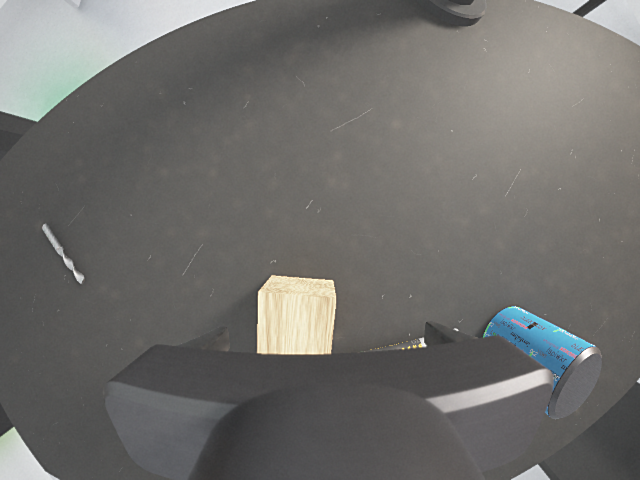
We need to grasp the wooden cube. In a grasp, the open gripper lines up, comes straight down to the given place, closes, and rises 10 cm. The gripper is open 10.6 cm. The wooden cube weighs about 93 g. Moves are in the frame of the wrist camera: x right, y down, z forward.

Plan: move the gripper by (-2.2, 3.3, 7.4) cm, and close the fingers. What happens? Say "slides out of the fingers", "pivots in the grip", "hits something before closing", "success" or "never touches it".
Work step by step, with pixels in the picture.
Open fingertips: (234, 343) and (362, 343)
Their height above the table: 3.2 cm
Way in: clear.
The fingers overlap it by 2.2 cm from their tips.
Width at the pads: 5.4 cm
Once gripped, the pads press on it head-on.
Weight: about 93 g
Center of mass: (298, 317), 2.4 cm horizontally from the middle of where it's gripped
The pads can hold that.
Answer: success

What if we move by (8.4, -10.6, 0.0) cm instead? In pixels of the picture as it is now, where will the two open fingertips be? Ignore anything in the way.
(384, 139) and (533, 154)

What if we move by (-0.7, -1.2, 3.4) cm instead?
(234, 301) and (397, 298)

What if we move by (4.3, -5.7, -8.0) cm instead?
(288, 219) and (610, 219)

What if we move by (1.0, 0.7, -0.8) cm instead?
(242, 355) and (444, 346)

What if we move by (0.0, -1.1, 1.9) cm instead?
(237, 309) and (414, 305)

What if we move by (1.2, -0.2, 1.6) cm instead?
(256, 326) and (432, 319)

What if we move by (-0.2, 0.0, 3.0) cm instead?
(240, 321) and (405, 317)

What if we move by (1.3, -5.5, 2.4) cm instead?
(259, 236) and (433, 232)
